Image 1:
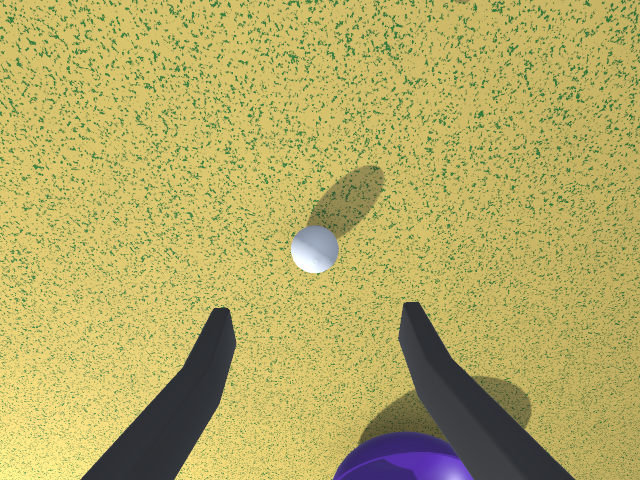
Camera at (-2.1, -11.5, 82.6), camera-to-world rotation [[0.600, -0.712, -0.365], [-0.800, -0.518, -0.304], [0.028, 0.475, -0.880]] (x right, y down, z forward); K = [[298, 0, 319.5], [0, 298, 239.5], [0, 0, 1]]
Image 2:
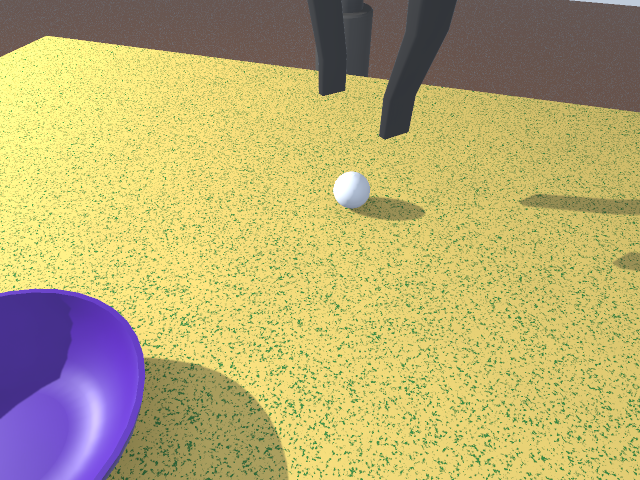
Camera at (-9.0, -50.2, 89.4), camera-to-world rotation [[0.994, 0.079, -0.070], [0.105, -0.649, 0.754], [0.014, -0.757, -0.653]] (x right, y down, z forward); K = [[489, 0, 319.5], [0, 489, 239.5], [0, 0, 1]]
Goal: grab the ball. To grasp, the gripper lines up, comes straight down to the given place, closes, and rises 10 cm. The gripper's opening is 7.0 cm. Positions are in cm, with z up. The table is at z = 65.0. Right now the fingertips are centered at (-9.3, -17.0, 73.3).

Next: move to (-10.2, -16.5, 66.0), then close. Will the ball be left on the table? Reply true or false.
false

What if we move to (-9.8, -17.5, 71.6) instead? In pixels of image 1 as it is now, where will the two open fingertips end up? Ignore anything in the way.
(245, 311) and (390, 307)

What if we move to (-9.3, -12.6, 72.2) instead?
(140, 259) and (314, 254)

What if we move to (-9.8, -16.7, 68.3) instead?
(243, 265) and (365, 261)

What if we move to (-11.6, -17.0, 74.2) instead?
(201, 375) and (367, 370)

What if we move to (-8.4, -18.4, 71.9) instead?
(275, 304) and (426, 300)

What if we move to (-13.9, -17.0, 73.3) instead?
(185, 386) and (333, 380)

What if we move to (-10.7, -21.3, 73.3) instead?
(297, 384) and (443, 379)
